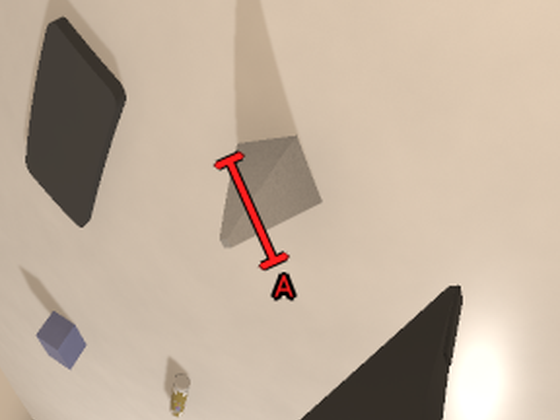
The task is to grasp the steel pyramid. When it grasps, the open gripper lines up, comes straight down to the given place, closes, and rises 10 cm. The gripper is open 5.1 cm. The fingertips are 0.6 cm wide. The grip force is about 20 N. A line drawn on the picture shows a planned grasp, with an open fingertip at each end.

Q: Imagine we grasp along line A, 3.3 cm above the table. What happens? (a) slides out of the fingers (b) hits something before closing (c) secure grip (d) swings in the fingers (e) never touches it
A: c
